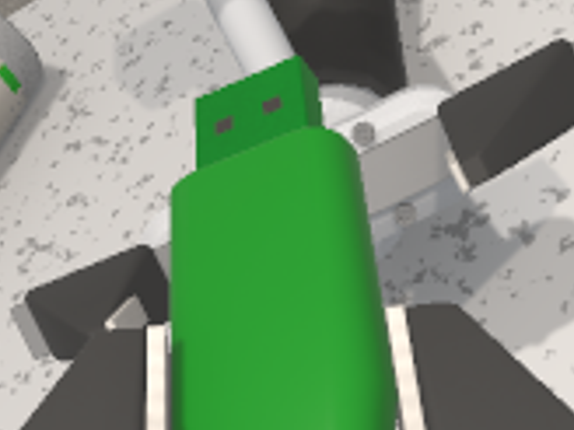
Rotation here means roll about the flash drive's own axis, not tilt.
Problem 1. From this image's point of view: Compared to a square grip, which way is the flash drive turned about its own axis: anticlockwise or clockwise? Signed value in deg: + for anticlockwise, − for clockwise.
25

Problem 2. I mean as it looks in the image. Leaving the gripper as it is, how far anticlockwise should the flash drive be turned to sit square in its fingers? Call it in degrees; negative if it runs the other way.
-25
